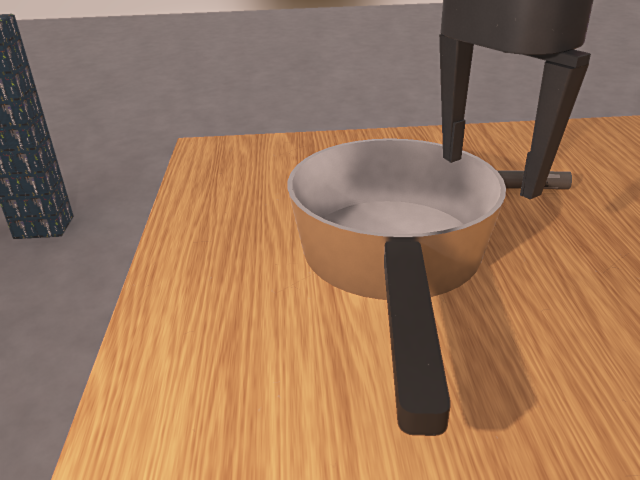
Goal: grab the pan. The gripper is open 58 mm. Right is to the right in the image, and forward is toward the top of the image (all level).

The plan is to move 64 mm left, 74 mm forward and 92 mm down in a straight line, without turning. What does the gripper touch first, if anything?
The pan
